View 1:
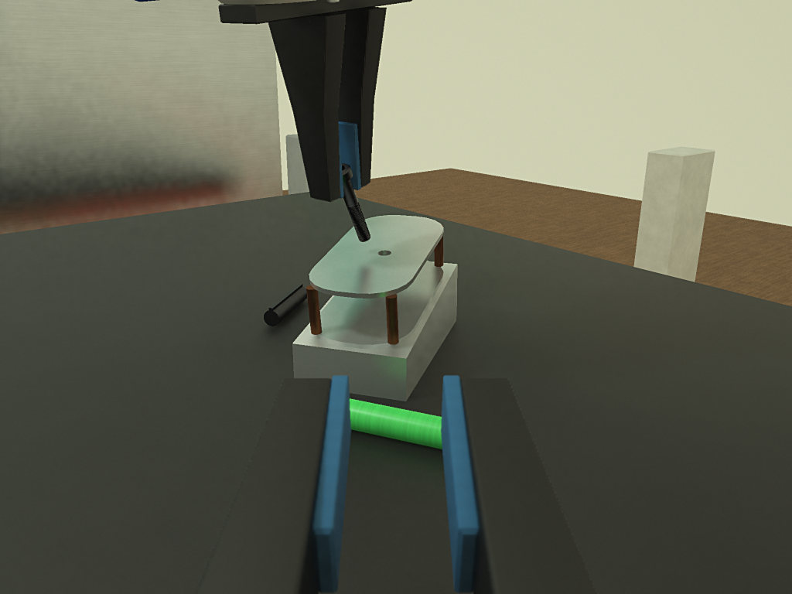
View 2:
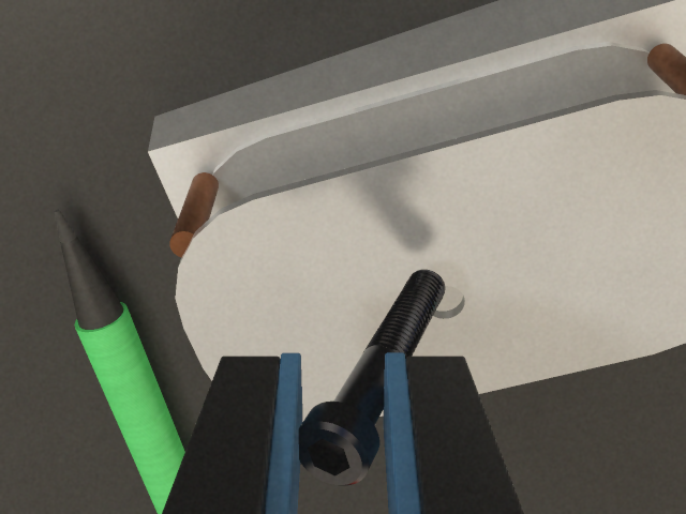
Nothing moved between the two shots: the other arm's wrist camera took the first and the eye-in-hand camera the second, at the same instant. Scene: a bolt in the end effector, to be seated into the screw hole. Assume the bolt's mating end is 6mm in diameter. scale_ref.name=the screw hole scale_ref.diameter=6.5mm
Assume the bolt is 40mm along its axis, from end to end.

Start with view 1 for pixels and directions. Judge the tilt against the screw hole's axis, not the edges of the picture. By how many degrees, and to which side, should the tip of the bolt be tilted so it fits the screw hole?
12.8° to the left

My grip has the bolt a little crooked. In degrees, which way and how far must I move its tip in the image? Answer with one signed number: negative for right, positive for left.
12.8°

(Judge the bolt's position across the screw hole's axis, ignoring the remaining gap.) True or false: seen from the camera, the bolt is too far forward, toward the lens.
False

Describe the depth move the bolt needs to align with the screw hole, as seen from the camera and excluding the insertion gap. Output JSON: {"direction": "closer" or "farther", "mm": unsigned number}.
{"direction": "closer", "mm": 1.6}

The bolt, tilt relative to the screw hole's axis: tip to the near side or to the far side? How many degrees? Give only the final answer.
17.1° to the far side

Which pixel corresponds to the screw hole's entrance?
[384, 253]

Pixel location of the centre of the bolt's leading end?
[364, 238]

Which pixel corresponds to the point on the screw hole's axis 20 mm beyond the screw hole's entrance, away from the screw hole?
[382, 213]

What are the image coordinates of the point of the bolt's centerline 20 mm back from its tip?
[352, 205]

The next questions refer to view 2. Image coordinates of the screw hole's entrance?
[445, 302]

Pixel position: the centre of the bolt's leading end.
[427, 285]

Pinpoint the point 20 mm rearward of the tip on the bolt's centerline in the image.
[385, 359]

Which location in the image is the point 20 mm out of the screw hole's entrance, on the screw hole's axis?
[459, 379]

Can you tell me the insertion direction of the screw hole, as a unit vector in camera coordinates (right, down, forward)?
[0.00, -0.50, 0.86]

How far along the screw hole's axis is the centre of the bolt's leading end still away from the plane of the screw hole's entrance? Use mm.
7.5 mm

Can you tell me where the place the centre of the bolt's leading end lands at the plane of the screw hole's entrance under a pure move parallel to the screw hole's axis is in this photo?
[423, 260]

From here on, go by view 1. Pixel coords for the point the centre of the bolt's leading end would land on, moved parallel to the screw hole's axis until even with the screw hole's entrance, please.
[365, 252]

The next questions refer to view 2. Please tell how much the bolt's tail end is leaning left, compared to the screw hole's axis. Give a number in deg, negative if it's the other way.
+20.7
